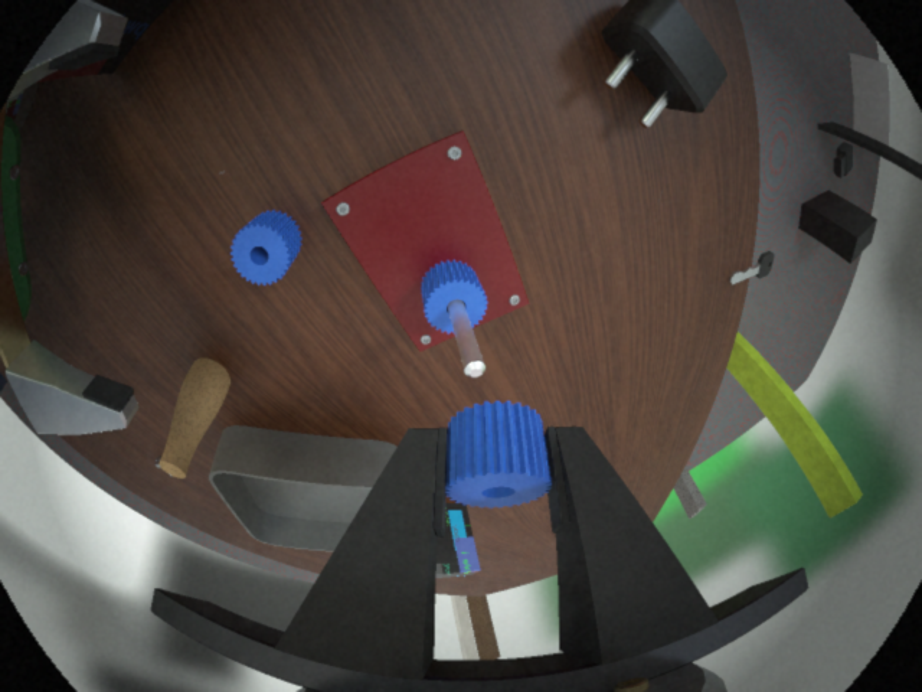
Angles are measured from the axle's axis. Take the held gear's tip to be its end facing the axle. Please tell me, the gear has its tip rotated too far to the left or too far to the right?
Too far to the right.
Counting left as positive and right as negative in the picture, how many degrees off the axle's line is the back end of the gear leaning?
11°
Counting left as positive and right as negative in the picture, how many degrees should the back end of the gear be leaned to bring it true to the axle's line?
-11°
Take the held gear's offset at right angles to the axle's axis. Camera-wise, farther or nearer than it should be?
Farther
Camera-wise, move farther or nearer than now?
Nearer
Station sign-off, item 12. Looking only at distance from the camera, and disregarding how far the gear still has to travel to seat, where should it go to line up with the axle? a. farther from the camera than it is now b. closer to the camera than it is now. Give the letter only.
b
